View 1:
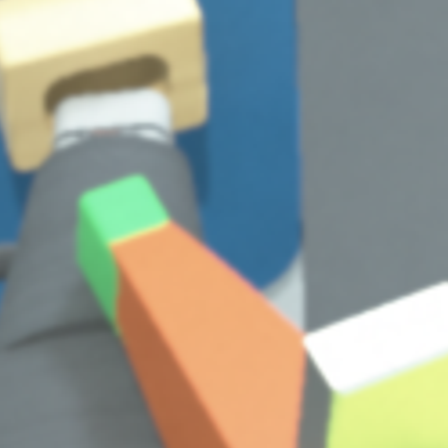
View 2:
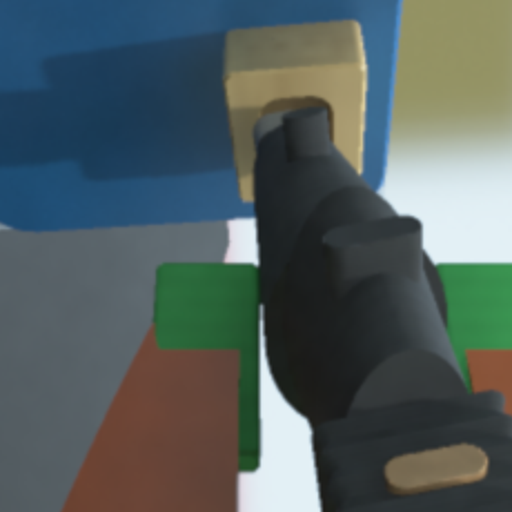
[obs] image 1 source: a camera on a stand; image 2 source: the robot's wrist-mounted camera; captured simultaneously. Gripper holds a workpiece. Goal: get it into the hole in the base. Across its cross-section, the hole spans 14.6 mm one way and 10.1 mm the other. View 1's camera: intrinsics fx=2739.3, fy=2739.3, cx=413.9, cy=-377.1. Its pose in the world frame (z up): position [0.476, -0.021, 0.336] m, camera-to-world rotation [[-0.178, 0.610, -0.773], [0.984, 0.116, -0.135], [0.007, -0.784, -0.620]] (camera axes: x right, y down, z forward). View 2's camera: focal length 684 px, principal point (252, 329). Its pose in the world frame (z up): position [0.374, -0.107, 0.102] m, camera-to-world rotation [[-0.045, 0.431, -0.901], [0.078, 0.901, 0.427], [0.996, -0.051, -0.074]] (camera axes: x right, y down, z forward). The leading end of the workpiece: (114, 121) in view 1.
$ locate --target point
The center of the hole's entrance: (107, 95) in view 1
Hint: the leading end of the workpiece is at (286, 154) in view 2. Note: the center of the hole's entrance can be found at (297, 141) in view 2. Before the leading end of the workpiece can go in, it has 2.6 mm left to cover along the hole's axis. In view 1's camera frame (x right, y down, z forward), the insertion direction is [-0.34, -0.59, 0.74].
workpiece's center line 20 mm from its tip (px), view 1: (109, 244)
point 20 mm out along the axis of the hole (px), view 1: (155, 227)
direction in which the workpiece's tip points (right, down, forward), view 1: [-0.07, -0.50, 0.87]
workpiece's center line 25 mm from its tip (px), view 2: (323, 252)
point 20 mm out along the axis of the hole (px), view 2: (303, 250)
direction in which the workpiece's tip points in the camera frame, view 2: [-0.12, -0.63, 0.77]
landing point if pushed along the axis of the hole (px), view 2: (285, 141)
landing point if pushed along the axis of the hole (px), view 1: (108, 104)
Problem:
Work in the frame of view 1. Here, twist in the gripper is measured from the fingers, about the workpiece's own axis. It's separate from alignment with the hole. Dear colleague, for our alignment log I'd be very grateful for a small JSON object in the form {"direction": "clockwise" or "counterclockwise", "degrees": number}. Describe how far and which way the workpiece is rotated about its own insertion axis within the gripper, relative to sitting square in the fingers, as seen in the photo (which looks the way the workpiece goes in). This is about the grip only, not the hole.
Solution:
{"direction": "counterclockwise", "degrees": 9}
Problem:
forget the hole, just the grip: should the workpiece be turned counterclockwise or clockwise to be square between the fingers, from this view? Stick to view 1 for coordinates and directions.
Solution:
clockwise
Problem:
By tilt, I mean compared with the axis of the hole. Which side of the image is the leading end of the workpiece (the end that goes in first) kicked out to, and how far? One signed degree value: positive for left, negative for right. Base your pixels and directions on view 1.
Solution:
-14°
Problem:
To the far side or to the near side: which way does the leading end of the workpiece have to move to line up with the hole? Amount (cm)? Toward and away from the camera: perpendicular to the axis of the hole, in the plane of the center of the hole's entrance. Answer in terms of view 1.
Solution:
0.16 cm to the near side
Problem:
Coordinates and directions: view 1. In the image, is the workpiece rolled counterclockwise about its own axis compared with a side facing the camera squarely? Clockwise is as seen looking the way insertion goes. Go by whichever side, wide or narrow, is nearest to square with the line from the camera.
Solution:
yes
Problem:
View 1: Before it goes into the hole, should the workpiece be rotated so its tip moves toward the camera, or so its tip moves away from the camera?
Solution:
It should be rotated so its tip moves toward the camera.
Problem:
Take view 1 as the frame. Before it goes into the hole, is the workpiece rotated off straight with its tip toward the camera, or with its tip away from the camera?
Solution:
It's rotated with its tip away from the camera.
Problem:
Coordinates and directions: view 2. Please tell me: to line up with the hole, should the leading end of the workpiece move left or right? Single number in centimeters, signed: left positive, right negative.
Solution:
-0.16
